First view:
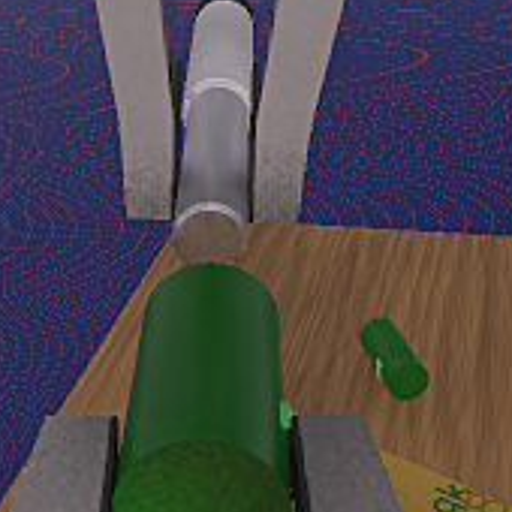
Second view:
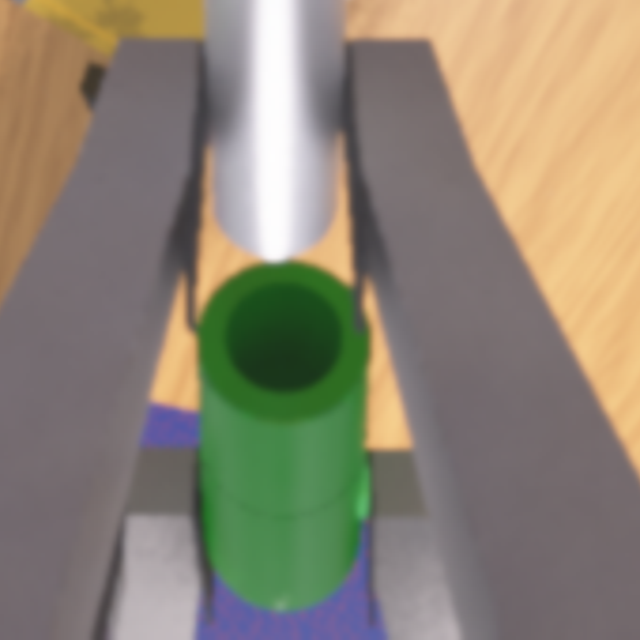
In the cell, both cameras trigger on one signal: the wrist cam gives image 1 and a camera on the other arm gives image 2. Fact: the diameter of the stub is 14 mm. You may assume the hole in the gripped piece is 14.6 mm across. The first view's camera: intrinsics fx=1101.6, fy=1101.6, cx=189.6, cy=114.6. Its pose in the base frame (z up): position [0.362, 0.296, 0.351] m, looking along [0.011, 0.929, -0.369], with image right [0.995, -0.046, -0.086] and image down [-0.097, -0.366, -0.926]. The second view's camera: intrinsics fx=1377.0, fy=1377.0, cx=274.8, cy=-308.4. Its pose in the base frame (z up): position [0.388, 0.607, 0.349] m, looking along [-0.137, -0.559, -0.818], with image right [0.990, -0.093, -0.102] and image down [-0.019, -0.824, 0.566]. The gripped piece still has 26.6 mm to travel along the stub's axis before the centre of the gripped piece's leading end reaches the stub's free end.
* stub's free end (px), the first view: [210, 239]
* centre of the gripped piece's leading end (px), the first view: [211, 322]
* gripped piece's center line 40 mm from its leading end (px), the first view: [203, 488]
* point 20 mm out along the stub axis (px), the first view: [206, 296]
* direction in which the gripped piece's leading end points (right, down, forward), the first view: [0.04, -0.34, 0.94]
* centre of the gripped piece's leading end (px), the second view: [283, 335]
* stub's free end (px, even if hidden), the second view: [275, 206]
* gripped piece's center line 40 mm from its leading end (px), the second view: [283, 505]
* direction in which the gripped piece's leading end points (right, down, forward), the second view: [0.00, -0.84, -0.54]
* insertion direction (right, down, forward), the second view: [0.00, -0.83, -0.56]
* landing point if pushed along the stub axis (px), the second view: [284, 199]
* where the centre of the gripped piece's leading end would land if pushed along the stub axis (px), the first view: [215, 244]

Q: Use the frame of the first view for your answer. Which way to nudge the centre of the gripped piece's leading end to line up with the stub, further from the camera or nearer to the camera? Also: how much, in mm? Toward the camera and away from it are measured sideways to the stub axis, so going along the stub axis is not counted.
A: nearer, 0.9 mm

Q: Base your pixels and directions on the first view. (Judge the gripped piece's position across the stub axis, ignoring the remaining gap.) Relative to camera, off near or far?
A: Far

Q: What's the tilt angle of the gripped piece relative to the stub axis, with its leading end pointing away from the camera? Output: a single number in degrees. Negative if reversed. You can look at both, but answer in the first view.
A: +1

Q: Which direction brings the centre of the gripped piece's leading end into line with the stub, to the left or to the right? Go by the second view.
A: left

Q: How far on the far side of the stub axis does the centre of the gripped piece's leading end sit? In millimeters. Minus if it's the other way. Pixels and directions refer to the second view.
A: +1.0
